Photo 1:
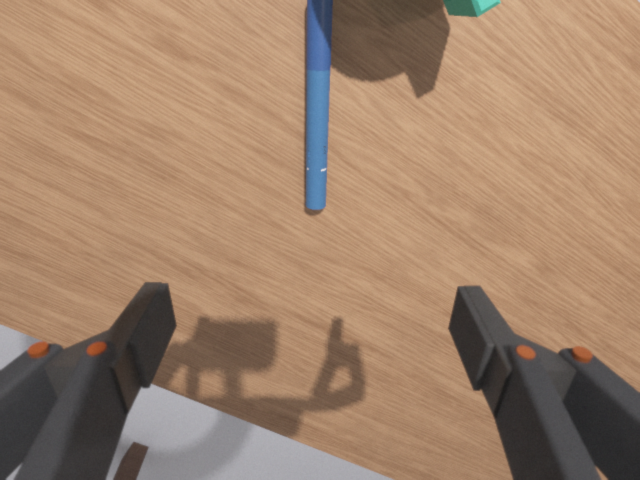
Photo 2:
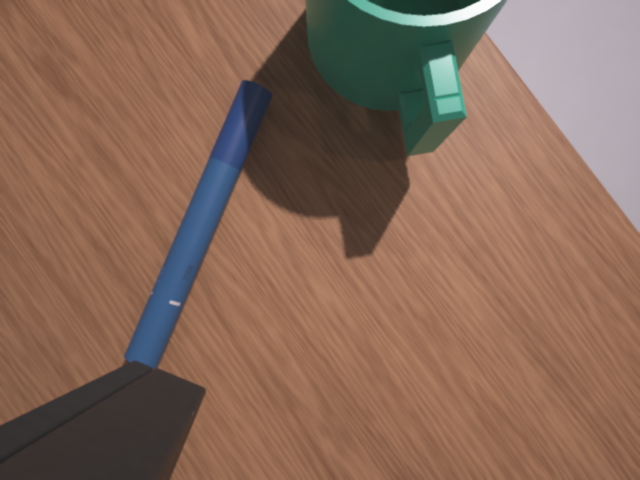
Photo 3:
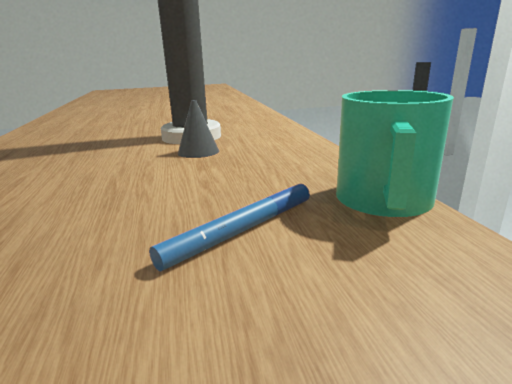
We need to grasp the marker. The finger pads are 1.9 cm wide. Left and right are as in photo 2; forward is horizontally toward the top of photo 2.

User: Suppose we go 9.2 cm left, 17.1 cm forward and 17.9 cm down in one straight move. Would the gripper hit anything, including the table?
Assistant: Yes
